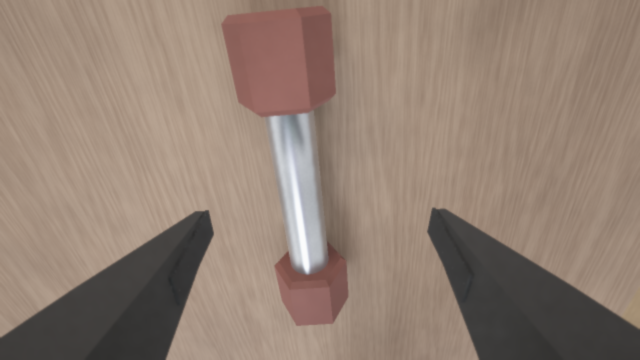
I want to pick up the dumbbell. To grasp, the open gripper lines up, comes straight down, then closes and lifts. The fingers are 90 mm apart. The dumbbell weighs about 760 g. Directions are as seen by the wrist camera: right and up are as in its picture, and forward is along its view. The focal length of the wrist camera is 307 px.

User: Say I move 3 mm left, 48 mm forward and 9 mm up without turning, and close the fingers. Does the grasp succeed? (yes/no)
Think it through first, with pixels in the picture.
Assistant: Open fingertips: (235, 195) and (393, 193)
Their height above the table: 17 mm
Way in: clear.
The fingers overlap it by 15 mm from their tips.
Width at the pads: 25 mm
Once gripped, the pads press on it head-on.
Weight: about 760 g
Center of mass: (300, 193), 3 mm horizontally from the middle of where it's gripped
The pads can hold that.
Answer: yes
